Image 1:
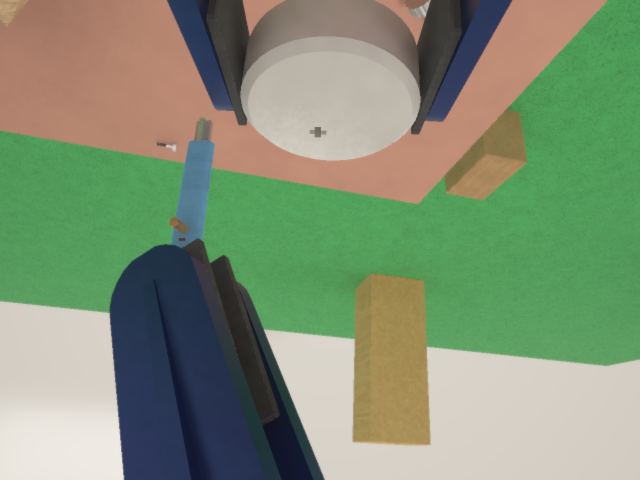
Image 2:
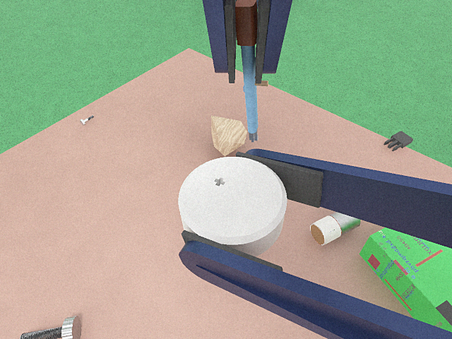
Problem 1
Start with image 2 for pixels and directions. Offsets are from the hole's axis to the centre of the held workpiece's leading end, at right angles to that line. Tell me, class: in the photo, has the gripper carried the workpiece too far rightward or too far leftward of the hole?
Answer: It has carried it too far rightward.

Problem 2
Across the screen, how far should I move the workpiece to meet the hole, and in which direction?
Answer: 15.1 mm to the left

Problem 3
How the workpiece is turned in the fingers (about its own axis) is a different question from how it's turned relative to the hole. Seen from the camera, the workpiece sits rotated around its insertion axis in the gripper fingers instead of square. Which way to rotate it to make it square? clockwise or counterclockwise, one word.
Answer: counterclockwise

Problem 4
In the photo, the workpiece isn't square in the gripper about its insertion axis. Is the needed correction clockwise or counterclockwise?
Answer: Counterclockwise

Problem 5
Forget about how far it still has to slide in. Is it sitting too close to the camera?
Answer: No

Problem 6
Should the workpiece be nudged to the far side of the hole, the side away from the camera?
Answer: No

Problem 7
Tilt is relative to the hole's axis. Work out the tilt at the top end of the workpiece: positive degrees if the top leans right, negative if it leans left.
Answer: -5°

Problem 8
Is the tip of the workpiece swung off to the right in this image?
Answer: Yes.

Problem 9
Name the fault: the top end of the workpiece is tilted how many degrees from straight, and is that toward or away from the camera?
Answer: 3 degrees away from the camera

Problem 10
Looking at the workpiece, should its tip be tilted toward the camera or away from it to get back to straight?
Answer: away

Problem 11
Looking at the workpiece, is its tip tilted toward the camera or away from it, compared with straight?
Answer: toward

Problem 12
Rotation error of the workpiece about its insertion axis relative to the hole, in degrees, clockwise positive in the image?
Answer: -11

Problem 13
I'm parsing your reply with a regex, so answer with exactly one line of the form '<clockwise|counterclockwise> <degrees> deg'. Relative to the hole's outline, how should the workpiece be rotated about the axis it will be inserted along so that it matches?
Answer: clockwise 11 deg

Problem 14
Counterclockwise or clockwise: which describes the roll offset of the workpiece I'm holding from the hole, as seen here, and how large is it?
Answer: Counterclockwise, 11°.
